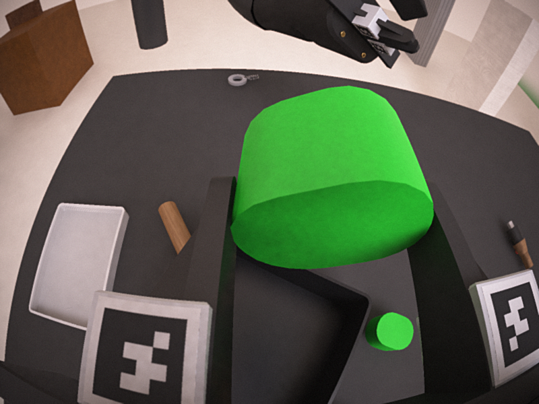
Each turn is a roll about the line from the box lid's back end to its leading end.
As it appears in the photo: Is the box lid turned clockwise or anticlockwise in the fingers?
anticlockwise
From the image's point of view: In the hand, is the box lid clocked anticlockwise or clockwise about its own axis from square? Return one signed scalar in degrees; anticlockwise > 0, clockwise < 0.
23
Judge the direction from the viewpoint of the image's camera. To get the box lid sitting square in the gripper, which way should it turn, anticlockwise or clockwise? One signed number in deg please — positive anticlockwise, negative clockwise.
-23
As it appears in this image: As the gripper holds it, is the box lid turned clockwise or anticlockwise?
anticlockwise
